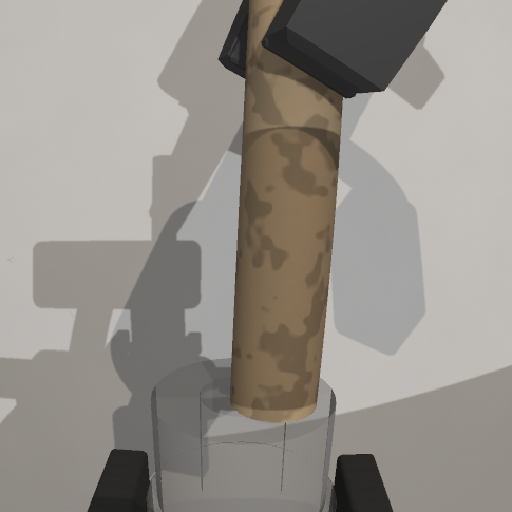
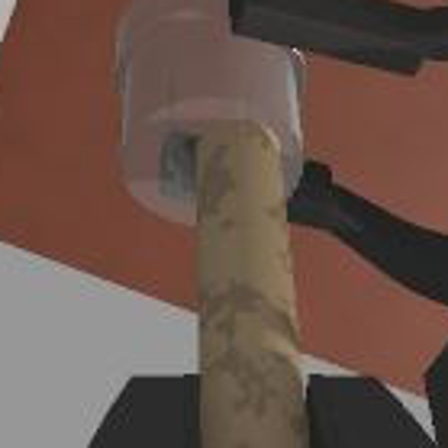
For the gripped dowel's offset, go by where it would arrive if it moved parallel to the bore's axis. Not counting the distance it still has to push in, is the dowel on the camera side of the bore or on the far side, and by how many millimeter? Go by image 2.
On the camera side, 2.5 mm.
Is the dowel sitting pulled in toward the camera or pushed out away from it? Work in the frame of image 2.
Pulled in toward the camera, 2.5 mm.
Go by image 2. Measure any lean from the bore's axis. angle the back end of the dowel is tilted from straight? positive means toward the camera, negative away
+1.9°
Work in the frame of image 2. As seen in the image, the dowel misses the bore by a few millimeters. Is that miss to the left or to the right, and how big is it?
To the right, 3.2 mm
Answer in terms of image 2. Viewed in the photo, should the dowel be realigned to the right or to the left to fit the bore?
Left
